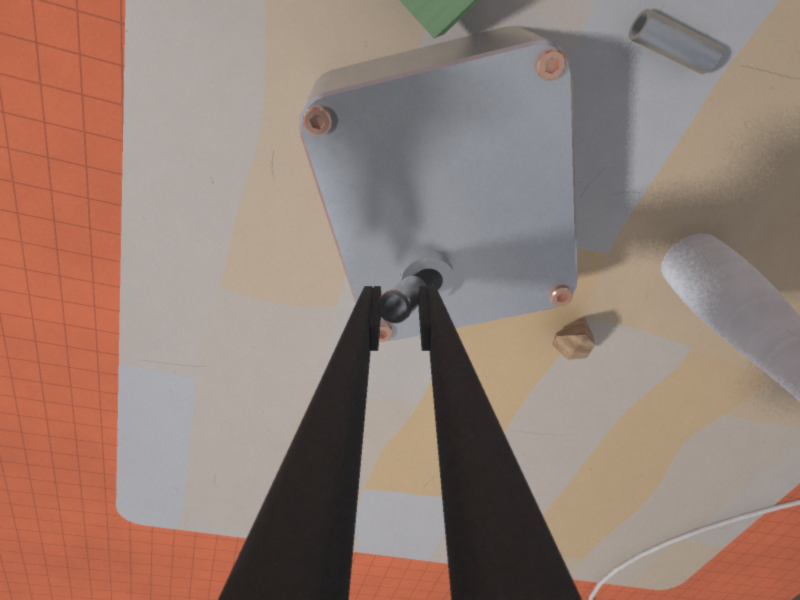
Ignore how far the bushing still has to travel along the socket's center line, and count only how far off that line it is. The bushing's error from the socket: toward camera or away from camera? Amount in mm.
Toward camera, 1.0 mm.
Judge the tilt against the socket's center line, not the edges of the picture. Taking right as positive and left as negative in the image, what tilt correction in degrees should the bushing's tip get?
-10°
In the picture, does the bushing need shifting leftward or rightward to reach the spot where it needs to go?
It needs shifting rightward.
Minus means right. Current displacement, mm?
4.5 mm
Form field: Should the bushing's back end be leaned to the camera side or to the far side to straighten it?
The back end should be leaned 26° to the far side.
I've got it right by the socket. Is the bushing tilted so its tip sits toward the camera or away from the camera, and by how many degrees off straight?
Tip away from the camera, 26°
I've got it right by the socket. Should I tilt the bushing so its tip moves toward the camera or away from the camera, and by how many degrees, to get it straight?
Tip toward the camera, 26°
